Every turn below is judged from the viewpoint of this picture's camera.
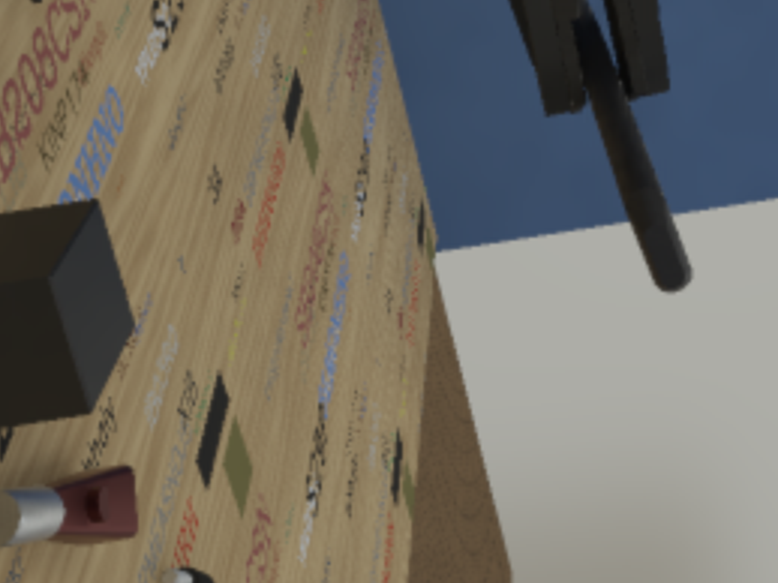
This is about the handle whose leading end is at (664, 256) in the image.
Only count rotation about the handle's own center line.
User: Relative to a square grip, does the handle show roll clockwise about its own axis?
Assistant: No
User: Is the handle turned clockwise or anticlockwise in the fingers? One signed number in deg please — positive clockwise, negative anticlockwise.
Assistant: -10
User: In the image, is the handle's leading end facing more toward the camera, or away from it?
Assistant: Toward
